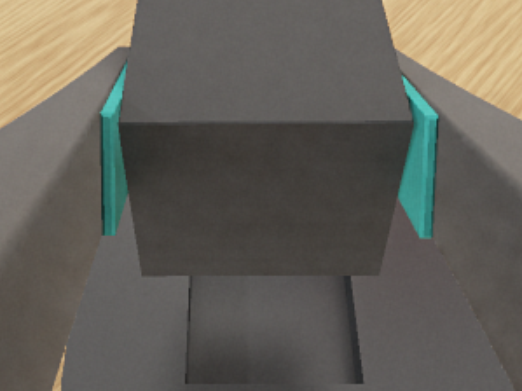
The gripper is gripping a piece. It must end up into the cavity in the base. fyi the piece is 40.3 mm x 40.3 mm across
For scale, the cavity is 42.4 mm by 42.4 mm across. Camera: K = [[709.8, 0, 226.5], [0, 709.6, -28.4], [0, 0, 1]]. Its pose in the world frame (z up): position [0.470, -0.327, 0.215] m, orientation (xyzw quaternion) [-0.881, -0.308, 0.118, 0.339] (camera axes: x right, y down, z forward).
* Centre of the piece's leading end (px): (256,176)
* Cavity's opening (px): (270,292)
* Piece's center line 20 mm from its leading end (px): (258,107)
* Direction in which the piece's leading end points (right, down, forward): [0.01, 0.79, 0.62]
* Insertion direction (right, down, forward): [0.00, 0.72, 0.69]
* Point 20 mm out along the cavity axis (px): (274,258)
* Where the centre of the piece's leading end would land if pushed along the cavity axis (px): (249,307)

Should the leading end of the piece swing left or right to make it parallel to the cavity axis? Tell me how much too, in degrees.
1 degree left

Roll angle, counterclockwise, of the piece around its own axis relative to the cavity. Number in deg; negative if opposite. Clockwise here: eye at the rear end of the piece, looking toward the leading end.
0

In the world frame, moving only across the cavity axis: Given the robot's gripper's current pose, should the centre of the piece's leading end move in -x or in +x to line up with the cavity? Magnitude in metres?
0.002 m +x

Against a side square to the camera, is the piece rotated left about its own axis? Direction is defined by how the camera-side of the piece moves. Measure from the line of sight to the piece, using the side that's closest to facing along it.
No

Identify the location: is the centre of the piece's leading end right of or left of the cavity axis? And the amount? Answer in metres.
0.005 m left

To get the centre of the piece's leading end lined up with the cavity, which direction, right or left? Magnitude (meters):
0.005 m right

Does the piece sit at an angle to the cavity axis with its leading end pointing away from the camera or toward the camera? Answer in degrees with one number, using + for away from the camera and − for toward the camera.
-6

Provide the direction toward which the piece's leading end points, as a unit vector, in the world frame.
[0.12, -0.13, -0.98]

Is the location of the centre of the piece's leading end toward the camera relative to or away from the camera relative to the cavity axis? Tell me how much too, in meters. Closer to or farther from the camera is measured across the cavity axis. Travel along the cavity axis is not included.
0.004 m toward

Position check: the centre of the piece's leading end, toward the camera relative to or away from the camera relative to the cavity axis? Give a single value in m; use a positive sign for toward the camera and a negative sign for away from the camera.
0.004

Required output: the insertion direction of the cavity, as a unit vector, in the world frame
[0.04, -0.06, -1.00]

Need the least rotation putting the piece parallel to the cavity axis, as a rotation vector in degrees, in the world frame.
[4, 4, 0]
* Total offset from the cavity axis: 0.007 m
